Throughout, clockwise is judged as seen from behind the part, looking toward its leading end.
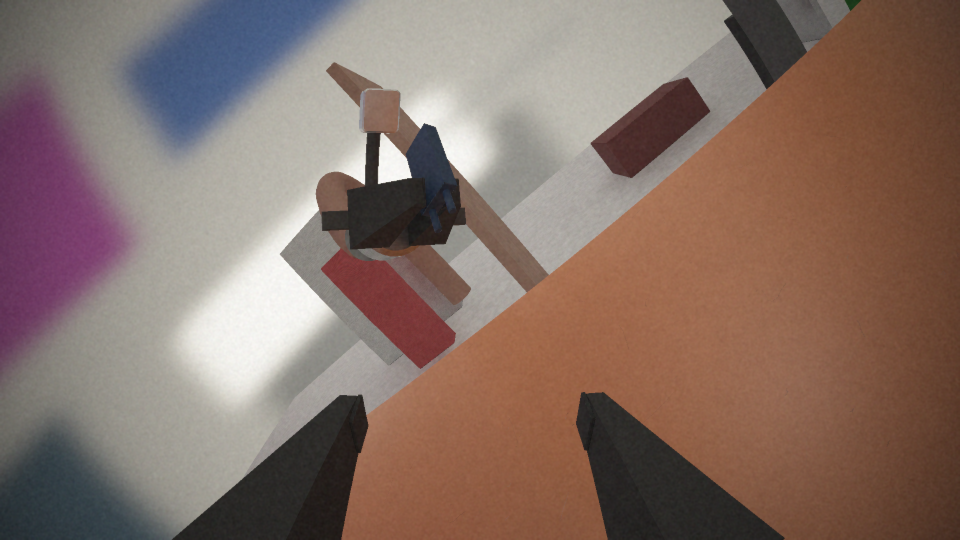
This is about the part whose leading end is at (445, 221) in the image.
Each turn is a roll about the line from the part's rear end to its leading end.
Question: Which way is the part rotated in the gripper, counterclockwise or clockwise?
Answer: counterclockwise
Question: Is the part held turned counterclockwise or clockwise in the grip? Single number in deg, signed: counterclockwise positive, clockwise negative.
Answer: 15
